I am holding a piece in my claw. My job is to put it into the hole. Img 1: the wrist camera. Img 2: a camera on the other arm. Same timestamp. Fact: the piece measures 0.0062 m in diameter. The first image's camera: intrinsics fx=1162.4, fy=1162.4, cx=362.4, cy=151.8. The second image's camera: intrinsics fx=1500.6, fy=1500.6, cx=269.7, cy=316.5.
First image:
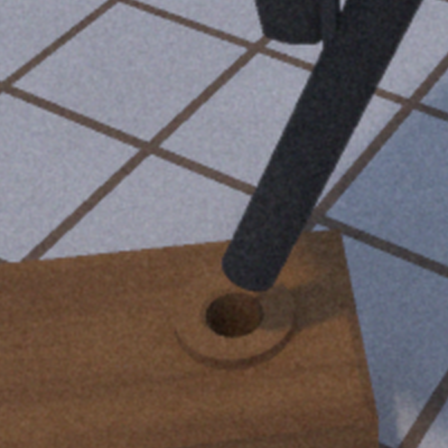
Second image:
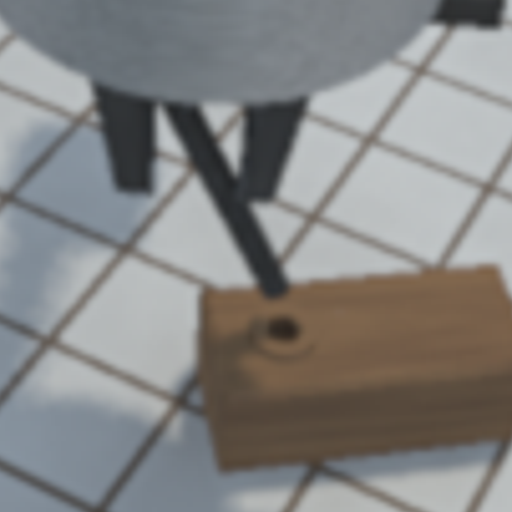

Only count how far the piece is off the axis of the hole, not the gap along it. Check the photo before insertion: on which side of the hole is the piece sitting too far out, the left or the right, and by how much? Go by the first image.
The right, 2.0 mm
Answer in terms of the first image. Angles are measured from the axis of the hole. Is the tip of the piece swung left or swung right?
It's swung left.
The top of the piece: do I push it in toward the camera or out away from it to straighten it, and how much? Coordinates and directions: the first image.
In toward the camera, 1.5 degrees
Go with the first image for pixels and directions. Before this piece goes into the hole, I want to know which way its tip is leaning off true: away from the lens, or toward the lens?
Toward the lens
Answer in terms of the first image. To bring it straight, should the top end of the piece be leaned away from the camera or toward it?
Lean it 1.5 degrees toward the camera.
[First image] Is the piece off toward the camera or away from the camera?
toward the camera
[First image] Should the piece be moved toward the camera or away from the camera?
away from the camera
